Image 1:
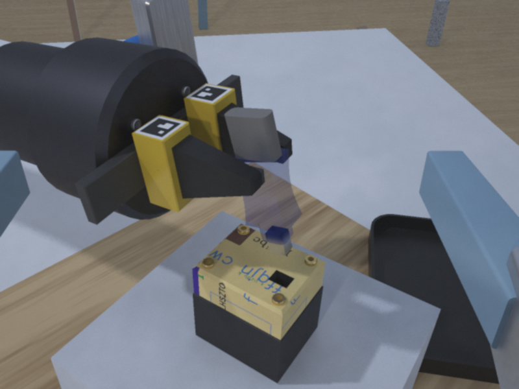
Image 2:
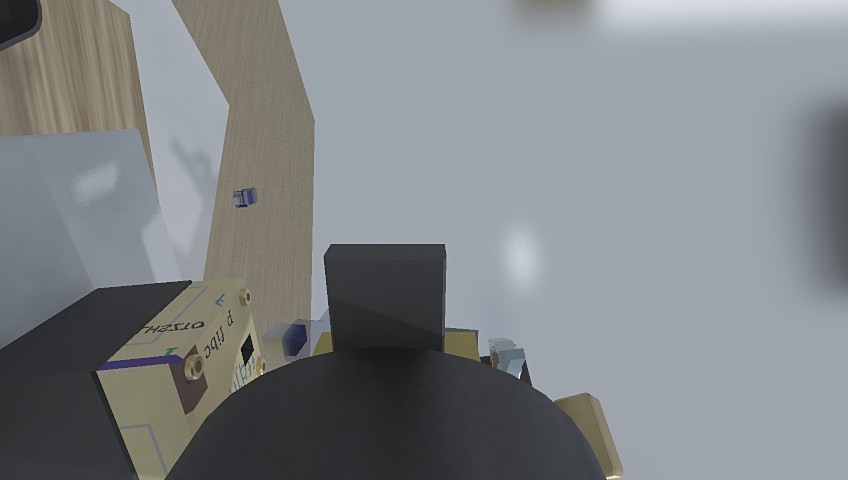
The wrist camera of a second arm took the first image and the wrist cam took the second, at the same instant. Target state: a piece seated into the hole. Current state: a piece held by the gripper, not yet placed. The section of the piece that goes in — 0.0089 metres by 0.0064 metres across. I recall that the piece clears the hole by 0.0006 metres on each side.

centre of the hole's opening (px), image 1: (281, 278)
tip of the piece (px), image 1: (281, 249)
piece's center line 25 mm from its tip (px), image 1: (270, 205)
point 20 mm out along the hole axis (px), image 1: (283, 247)
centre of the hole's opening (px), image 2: (247, 349)
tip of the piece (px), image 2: (270, 337)
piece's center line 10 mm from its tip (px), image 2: (297, 340)
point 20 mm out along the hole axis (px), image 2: (304, 343)
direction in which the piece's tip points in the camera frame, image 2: [-0.99, -0.05, 0.14]
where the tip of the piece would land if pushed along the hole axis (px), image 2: (238, 340)
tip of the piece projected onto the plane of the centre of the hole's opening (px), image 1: (279, 265)
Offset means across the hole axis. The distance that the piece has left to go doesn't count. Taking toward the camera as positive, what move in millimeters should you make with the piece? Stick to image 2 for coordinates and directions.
-8 mm
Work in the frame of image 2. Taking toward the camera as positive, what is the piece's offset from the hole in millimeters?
8 mm
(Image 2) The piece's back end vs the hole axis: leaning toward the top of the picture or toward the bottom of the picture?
down
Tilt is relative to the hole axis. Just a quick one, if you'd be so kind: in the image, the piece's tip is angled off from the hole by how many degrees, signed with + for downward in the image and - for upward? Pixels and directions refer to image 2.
-10°
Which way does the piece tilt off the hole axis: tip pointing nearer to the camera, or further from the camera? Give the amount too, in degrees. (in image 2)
further, 11 deg
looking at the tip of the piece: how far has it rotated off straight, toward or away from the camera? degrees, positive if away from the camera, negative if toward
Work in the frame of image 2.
+11°
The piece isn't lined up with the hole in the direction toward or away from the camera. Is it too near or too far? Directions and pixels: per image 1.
Too far
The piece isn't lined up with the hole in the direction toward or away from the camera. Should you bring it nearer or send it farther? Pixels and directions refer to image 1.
Nearer
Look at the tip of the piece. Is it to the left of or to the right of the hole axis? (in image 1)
left
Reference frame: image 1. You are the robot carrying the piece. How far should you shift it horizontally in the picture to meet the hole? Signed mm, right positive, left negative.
+1 mm
